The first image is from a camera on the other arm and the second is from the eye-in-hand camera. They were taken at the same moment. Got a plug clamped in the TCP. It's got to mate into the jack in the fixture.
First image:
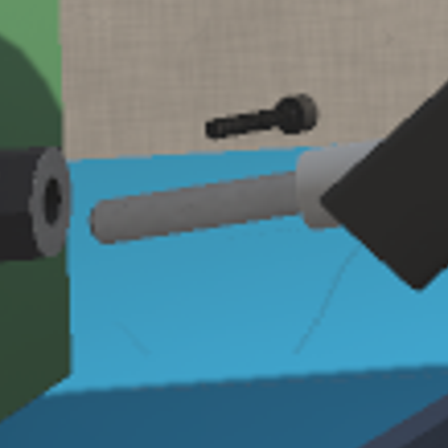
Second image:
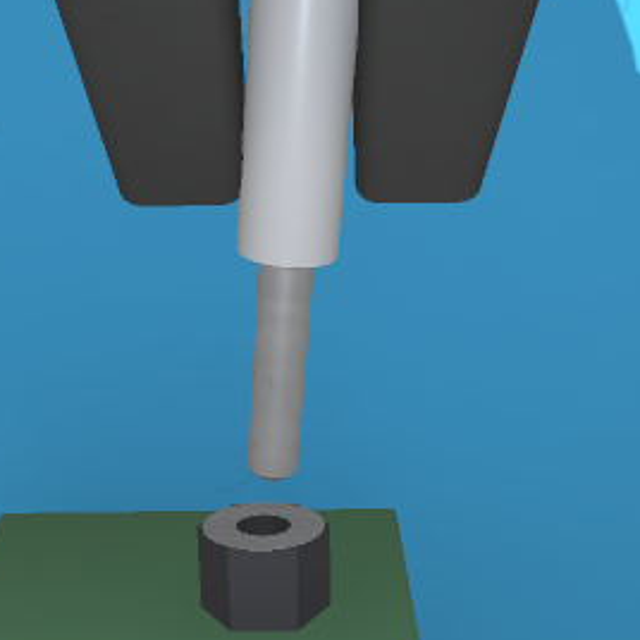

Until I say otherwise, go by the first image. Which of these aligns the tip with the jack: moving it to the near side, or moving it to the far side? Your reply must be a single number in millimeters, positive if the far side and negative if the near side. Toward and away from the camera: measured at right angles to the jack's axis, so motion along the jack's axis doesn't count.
0.4
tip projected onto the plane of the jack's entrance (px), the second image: (272, 515)
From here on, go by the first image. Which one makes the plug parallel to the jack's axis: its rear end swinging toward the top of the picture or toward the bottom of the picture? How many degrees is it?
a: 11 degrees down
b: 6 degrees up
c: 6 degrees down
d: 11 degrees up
c
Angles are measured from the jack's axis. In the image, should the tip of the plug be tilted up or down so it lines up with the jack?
up
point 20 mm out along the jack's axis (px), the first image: (299, 186)
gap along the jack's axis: 3.7 mm
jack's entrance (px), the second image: (263, 525)
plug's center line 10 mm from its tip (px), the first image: (216, 205)
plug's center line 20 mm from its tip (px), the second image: (289, 224)
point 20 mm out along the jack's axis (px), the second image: (256, 273)
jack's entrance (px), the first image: (51, 201)
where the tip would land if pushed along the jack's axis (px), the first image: (49, 226)
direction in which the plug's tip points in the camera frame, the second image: [-0.08, 0.84, 0.54]
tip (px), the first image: (96, 223)
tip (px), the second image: (271, 472)
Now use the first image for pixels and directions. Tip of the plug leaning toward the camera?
No
